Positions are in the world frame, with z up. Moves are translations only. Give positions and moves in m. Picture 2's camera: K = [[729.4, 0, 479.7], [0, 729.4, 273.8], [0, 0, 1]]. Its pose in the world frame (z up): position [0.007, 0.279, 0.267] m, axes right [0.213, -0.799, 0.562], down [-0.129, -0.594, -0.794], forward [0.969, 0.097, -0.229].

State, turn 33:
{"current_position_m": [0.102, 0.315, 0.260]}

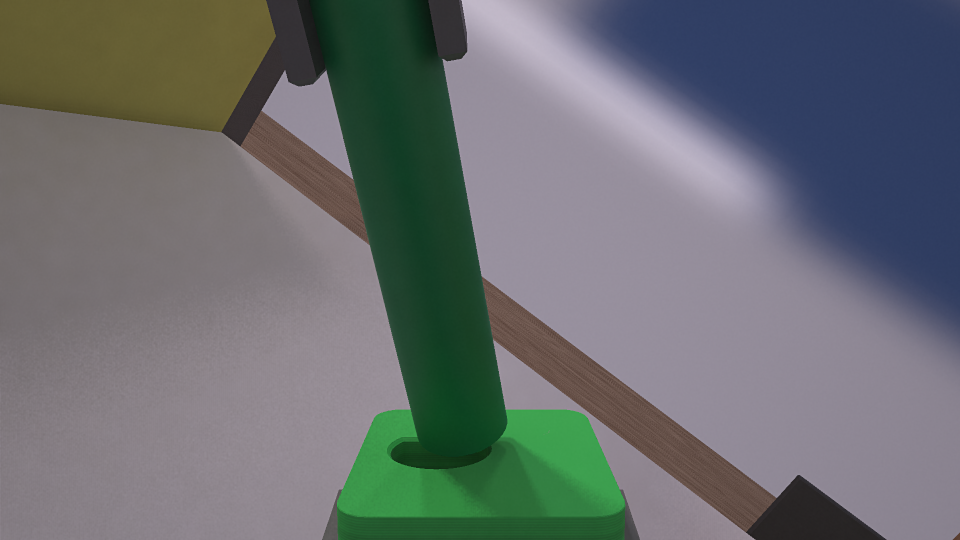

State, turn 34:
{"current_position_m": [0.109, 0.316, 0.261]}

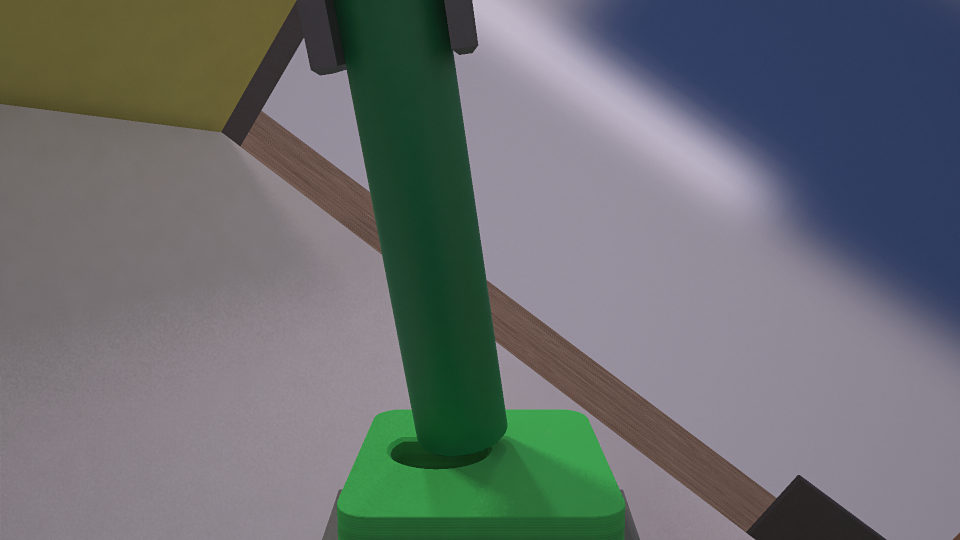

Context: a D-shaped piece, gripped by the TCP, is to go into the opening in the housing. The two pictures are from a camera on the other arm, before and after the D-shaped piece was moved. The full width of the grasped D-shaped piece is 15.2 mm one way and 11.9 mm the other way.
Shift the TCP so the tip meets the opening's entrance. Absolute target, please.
[0.106, 0.318, 0.258]
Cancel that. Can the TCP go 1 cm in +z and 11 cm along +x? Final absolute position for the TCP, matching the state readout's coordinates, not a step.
[0.219, 0.316, 0.271]
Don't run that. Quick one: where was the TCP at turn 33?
[0.102, 0.315, 0.260]
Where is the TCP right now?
[0.109, 0.316, 0.261]
